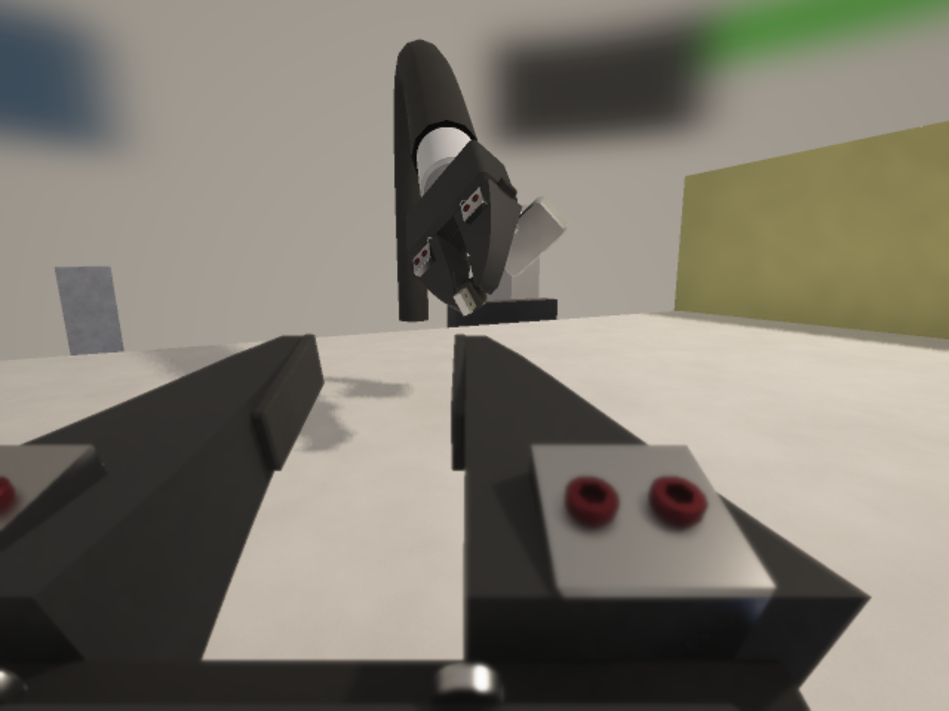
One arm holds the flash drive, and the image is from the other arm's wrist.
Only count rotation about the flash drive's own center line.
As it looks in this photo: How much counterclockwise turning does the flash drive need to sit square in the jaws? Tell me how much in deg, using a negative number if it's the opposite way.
16
